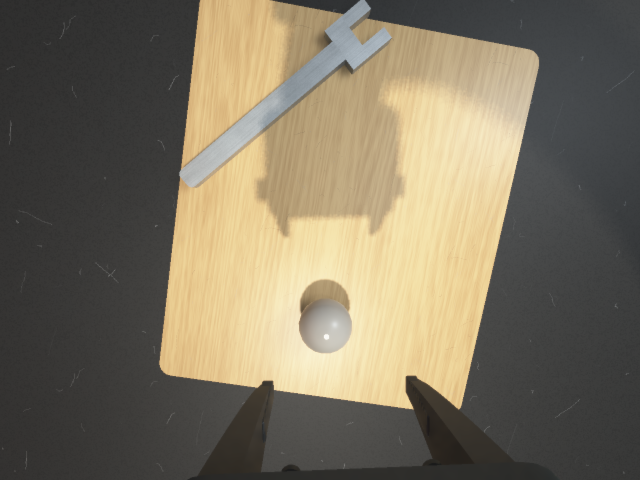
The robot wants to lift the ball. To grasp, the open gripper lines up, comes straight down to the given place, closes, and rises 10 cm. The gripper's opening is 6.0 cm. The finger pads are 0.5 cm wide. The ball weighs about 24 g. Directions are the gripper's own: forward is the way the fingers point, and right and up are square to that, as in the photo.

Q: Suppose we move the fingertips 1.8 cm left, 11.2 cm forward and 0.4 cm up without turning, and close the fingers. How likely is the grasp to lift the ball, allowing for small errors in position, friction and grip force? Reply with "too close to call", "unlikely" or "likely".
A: unlikely

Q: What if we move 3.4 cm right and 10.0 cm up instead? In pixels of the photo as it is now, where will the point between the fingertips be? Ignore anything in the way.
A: (416, 161)

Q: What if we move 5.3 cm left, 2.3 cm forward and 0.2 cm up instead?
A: (234, 360)

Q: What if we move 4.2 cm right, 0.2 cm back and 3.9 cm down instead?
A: (431, 462)

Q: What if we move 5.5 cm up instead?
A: (337, 268)

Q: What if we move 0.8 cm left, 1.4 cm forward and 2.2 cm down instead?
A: (322, 411)

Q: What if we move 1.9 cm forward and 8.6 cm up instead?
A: (333, 196)

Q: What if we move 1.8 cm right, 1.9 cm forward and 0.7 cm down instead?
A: (371, 376)

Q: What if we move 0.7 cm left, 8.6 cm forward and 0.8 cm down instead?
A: (320, 329)
